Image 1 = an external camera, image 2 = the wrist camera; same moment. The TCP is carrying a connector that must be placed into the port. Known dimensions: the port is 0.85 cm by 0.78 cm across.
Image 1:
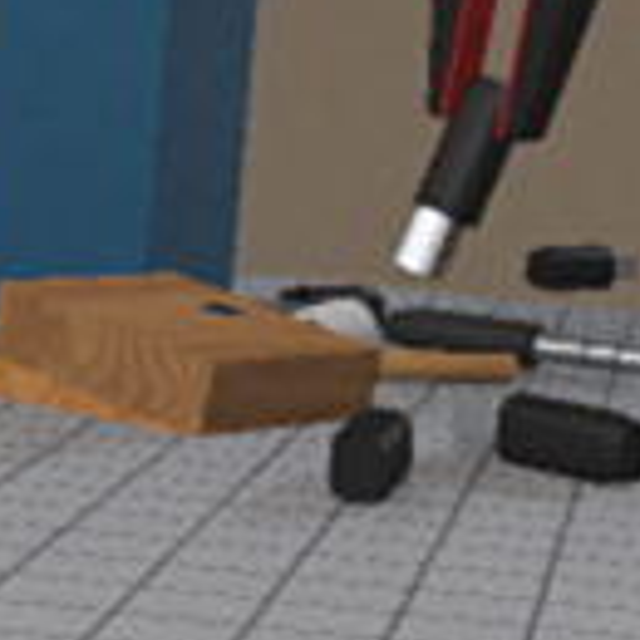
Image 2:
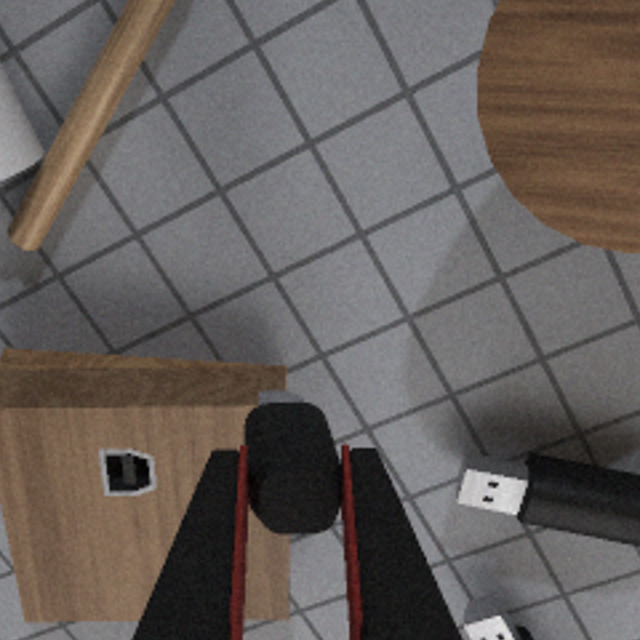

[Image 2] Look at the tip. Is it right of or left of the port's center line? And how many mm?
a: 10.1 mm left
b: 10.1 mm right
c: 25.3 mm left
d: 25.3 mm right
d

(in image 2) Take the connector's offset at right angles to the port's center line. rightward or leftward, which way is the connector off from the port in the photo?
rightward

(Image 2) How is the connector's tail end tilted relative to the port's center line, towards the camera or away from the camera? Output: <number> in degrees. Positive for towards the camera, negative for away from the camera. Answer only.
16

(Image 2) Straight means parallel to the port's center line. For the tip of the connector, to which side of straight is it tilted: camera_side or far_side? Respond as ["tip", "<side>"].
["tip", "far_side"]

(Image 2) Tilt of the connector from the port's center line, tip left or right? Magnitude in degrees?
left, 1°

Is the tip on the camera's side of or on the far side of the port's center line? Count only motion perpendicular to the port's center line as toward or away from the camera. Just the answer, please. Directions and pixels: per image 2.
camera's side

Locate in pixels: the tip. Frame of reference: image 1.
(419, 273)

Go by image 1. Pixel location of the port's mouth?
(222, 309)

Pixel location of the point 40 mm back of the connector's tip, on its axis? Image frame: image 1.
(501, 85)

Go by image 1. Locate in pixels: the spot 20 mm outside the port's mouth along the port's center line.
(242, 209)

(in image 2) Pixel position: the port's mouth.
(128, 472)

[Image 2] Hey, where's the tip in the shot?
(281, 413)

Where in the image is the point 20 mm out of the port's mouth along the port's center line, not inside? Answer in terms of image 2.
(115, 540)

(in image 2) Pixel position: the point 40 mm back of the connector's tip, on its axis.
(298, 501)

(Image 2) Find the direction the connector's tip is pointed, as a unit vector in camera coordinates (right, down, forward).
[-0.07, -0.34, 0.94]

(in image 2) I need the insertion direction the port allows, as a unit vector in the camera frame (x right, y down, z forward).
[-0.01, -0.59, 0.81]

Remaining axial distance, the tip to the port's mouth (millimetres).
14.5 mm

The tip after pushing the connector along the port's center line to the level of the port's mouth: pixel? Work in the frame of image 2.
(281, 369)

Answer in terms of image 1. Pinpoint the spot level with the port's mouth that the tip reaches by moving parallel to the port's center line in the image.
(404, 346)

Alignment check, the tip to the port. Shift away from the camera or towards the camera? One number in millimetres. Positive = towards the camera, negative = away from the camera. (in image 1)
0.9
